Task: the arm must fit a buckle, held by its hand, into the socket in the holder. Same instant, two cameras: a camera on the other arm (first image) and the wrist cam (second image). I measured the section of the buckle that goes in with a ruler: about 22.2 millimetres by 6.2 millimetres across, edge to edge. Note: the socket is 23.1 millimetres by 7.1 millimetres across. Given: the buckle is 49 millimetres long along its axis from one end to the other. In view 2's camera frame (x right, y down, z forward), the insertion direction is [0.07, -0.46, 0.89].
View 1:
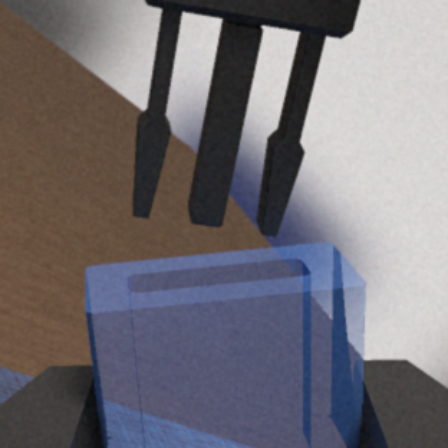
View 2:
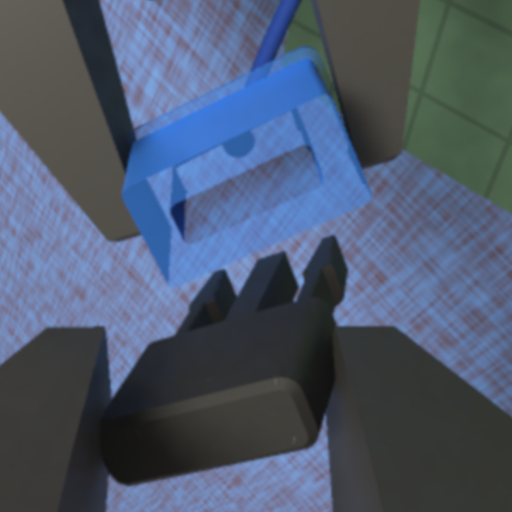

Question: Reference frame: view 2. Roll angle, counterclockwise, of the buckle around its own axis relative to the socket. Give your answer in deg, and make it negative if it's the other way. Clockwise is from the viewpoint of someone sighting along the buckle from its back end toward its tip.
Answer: -2
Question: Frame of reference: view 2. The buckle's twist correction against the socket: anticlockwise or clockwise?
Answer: The twist correction is anticlockwise.
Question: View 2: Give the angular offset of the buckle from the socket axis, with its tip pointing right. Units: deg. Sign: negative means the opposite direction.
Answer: 14
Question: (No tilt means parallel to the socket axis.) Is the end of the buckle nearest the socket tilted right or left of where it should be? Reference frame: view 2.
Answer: right
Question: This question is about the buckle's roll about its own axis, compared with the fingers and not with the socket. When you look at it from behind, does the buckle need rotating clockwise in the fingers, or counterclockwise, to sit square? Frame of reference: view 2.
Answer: clockwise
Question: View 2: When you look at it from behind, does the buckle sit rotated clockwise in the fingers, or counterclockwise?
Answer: counterclockwise
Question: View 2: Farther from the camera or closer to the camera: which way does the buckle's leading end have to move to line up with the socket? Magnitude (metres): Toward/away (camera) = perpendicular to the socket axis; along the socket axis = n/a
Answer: Closer, 0.011 m
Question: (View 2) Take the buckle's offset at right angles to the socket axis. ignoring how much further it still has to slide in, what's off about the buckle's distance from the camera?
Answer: it's too far
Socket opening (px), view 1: (217, 275)
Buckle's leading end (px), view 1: (203, 219)
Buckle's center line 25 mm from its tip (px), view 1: (241, 27)
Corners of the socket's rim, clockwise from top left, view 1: (126, 275), (300, 257), (312, 275), (129, 293)
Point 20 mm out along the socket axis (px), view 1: (209, 113)
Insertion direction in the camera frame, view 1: [0.08, 0.89, 0.45]
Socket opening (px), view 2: (245, 195)
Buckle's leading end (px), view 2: (279, 271)
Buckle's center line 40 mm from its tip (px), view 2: (217, 399)
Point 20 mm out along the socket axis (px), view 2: (252, 243)
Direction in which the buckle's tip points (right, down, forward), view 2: [0.32, -0.45, 0.83]
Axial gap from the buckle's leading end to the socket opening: 0.004 m
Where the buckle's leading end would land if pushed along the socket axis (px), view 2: (277, 261)
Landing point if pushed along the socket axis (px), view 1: (205, 247)
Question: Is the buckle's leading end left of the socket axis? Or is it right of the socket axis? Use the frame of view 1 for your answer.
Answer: Left
